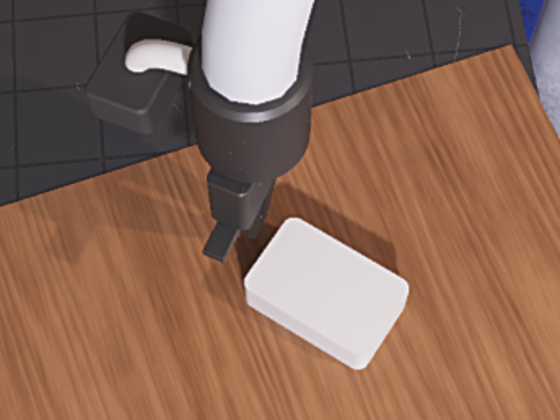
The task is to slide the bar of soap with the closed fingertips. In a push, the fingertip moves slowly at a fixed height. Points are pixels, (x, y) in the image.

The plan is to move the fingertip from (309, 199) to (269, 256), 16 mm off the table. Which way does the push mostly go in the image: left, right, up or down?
down

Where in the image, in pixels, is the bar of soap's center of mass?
(325, 292)

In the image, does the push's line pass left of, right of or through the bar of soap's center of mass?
Left of it

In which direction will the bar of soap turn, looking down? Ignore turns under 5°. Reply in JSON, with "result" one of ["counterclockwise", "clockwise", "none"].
{"result": "counterclockwise"}
